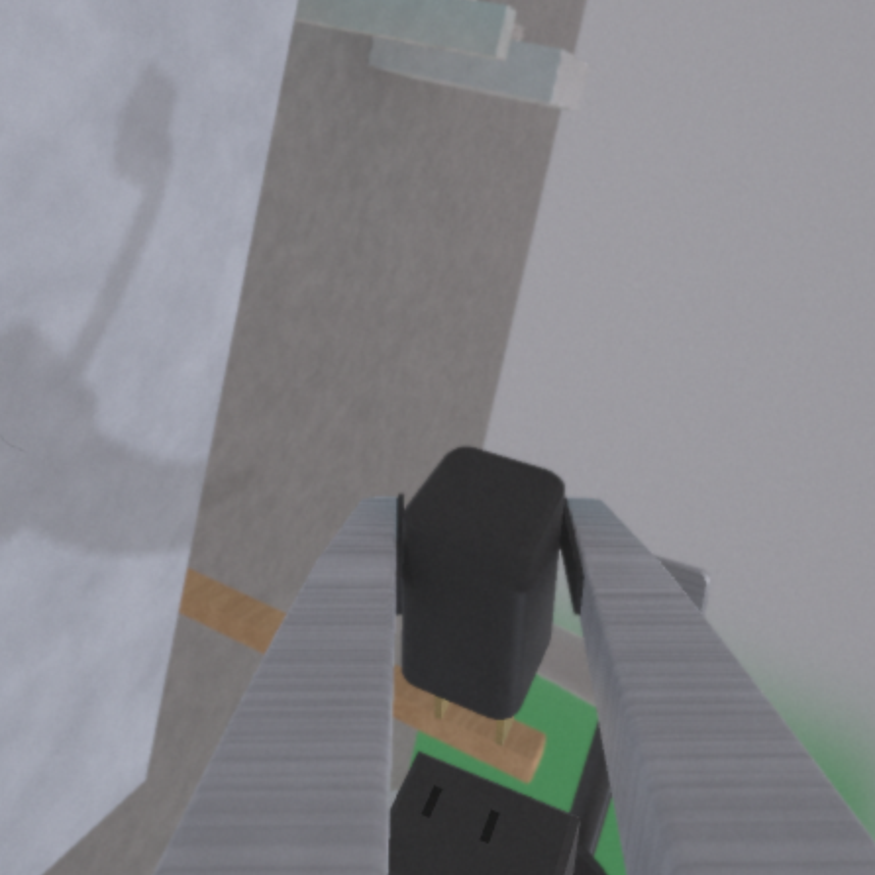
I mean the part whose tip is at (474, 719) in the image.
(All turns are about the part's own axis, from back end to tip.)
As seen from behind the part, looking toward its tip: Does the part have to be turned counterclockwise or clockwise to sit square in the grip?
counterclockwise
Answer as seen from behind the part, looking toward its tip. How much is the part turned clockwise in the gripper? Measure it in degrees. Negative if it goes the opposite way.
26.4
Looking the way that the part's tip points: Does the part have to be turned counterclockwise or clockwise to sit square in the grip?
counterclockwise
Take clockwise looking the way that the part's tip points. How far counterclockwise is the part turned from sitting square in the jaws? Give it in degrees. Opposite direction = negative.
-26.4
